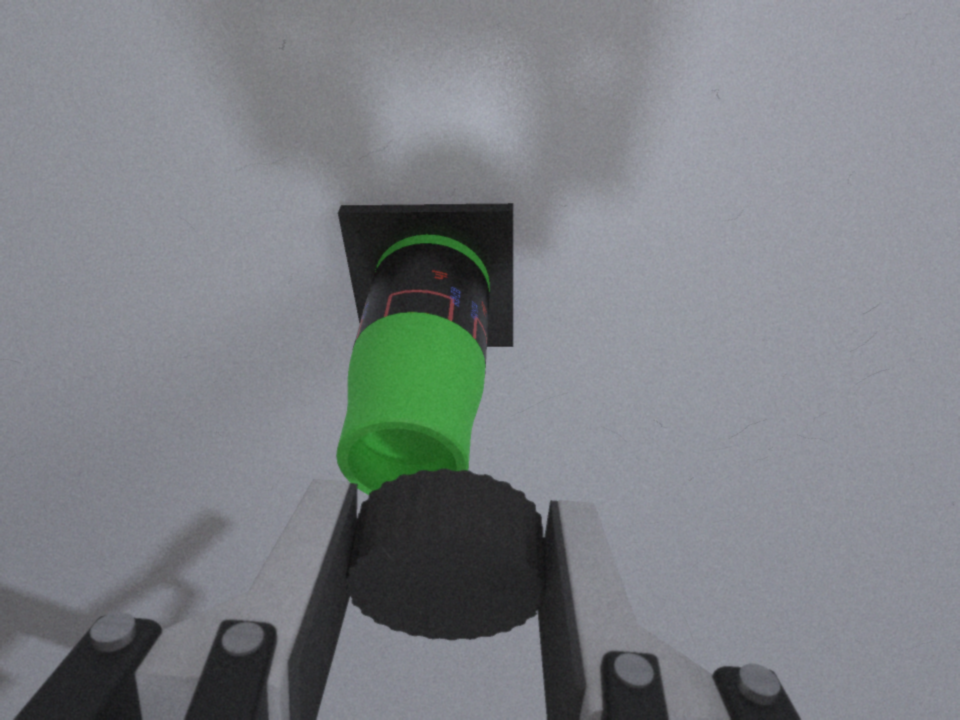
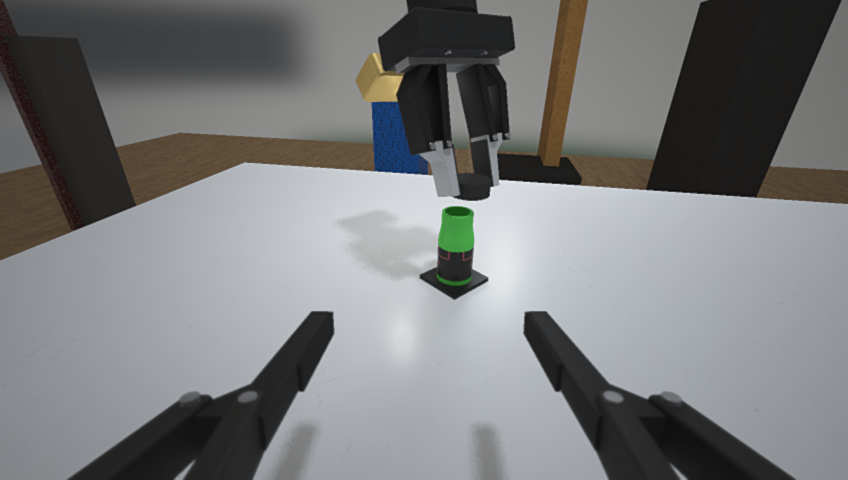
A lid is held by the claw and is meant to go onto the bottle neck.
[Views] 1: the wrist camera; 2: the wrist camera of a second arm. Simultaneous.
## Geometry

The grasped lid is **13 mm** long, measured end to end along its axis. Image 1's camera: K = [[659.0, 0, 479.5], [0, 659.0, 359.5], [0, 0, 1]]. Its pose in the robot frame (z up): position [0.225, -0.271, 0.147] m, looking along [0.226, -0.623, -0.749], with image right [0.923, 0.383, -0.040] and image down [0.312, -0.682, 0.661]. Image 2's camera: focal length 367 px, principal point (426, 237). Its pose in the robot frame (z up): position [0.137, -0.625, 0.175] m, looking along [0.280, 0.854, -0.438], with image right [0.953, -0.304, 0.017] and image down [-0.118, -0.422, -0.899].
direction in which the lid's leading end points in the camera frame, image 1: [0.03, -0.66, 0.75]
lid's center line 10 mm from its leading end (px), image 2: (469, 181)
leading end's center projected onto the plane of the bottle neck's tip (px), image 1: (455, 471)
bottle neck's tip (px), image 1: (402, 465)
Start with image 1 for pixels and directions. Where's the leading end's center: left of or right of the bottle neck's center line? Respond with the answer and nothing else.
right
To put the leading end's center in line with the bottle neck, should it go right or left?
left
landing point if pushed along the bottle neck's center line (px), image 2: (467, 208)
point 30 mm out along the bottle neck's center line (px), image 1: (378, 611)
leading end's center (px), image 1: (450, 527)
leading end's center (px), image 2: (468, 193)
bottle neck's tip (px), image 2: (457, 211)
